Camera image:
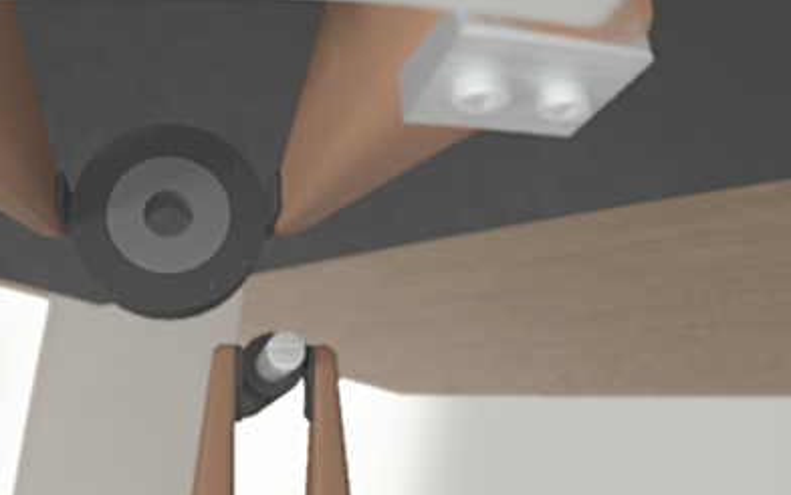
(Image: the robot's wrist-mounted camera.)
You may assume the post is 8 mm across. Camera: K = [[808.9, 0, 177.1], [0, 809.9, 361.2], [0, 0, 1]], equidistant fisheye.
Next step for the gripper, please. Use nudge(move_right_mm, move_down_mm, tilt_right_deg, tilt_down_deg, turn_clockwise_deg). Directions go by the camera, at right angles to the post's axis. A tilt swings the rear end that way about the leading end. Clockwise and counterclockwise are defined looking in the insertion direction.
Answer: nudge(24.6, 23.2, 0, 0, 0)
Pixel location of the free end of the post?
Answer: (285, 351)
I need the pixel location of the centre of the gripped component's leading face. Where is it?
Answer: (168, 229)
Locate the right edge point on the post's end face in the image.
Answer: (304, 351)
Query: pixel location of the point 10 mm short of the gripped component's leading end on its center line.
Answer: (168, 214)
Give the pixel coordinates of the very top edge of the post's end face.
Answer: (285, 332)
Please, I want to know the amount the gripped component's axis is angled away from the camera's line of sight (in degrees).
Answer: 17.5
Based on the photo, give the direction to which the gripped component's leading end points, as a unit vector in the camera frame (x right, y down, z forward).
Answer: [-0.01, 0.14, 0.99]
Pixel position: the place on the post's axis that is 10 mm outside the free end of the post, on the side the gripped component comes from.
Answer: (293, 343)
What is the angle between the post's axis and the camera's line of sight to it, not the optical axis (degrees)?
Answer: 12.3
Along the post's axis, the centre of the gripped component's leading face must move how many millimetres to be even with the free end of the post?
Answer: Unclear when looking along the axis: roughly 4 to 22 mm. A look from the side would help.
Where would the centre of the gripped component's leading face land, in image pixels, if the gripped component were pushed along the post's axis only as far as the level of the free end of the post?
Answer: (168, 242)
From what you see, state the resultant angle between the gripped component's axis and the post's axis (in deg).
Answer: 0.0
